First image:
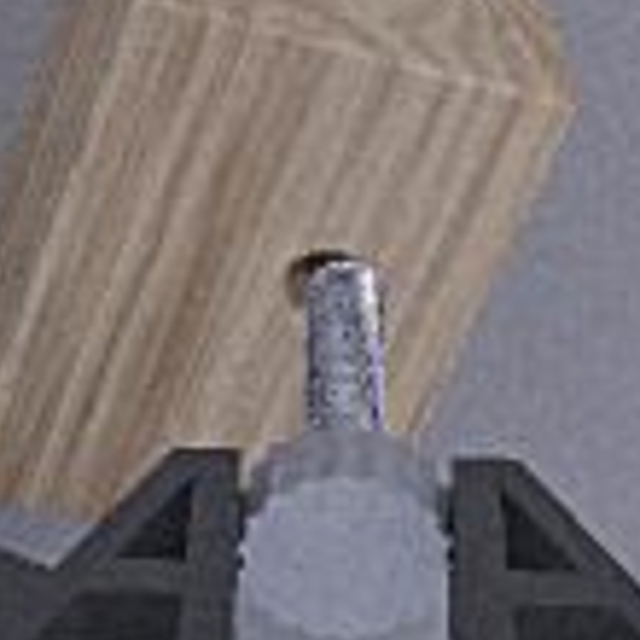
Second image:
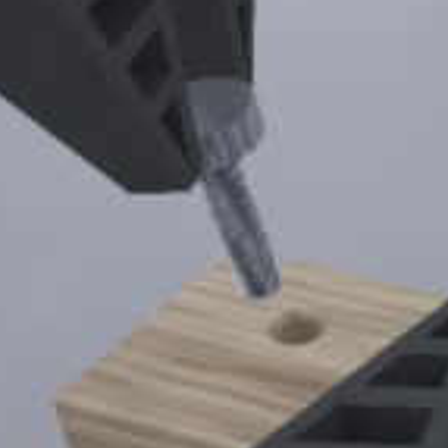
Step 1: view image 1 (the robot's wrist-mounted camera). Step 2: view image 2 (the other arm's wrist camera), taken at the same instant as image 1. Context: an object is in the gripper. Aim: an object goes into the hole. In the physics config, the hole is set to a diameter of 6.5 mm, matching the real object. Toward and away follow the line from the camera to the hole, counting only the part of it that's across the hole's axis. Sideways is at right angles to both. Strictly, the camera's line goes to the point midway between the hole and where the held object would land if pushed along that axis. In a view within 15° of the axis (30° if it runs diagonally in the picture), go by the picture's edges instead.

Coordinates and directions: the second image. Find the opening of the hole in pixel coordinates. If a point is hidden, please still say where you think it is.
(299, 326)
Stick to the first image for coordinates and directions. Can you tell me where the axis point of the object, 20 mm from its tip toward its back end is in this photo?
(344, 454)
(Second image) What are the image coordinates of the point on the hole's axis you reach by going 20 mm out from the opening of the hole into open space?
(273, 209)
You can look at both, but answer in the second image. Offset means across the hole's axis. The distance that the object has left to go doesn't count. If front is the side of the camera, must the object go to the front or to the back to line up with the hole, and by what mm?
To the front, 2.9 mm.
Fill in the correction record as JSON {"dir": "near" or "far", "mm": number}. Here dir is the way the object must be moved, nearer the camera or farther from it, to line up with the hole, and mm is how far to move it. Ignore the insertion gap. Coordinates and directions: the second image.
{"dir": "near", "mm": 2.9}
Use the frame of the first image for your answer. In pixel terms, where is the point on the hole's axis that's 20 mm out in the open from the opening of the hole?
(347, 457)
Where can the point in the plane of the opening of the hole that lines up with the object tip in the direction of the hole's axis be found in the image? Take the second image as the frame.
(269, 321)
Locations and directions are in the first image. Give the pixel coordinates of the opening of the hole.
(323, 290)
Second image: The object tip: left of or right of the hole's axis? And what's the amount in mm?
3.7 mm left
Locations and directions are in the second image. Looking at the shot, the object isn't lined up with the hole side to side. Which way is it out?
Left
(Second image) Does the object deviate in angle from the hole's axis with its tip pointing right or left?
right
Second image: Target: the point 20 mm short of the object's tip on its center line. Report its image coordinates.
(221, 176)
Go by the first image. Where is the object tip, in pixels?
(345, 290)
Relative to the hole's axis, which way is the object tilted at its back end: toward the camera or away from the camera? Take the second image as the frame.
toward
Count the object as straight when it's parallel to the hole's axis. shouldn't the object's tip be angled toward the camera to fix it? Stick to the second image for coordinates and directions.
yes
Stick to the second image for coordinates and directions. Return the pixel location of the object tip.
(261, 288)
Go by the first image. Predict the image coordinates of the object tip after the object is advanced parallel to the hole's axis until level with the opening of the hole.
(337, 244)
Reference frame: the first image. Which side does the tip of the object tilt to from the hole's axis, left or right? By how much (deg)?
5.2 deg right
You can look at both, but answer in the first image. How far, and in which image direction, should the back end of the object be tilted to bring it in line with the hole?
5.2° to the right
